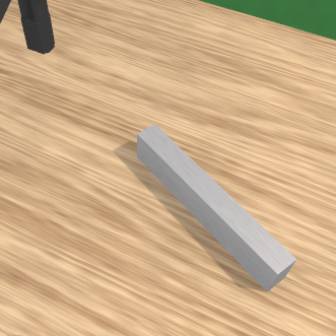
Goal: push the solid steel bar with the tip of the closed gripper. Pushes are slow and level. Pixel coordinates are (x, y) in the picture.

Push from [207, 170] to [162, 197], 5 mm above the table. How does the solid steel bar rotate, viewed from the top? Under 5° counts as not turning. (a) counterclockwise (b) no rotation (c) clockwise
a
